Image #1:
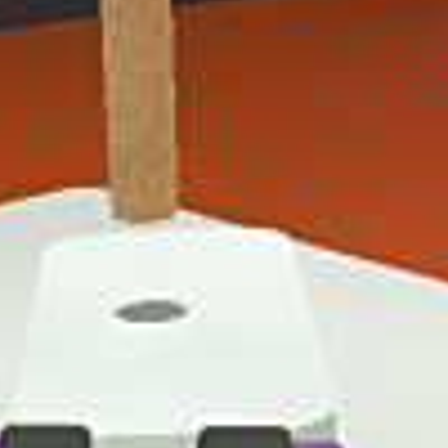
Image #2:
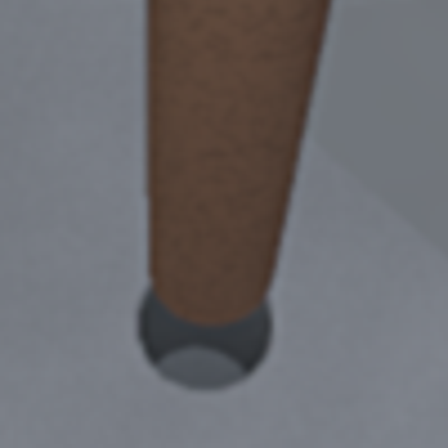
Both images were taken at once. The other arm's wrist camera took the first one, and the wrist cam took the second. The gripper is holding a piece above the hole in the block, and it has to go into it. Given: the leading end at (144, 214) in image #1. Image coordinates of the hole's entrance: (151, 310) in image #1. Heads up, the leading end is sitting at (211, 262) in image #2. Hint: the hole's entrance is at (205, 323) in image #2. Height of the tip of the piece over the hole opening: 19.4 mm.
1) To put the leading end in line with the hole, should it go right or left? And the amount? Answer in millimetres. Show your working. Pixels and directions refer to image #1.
Leading end at (144, 214), hole at (151, 310)
Gap along the axis ≈ 19.4 mm
Pushed straight in, it lands at (148, 311)
Its miss has a component of 2.9 px left
Scale that way ≈ 5.18 px/mm
Offset = 2.9 / 5.18 = 0.6 mm
So: 0.6 mm right

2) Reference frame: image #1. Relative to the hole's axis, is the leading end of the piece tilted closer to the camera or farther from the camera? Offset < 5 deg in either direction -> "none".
none
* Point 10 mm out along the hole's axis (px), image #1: (149, 260)
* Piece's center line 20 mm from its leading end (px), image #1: (140, 110)
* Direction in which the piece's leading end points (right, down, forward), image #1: [0.07, 0.94, 0.33]
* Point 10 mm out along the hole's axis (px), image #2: (208, 297)
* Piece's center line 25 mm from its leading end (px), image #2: (220, 175)
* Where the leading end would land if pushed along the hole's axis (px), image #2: (205, 317)
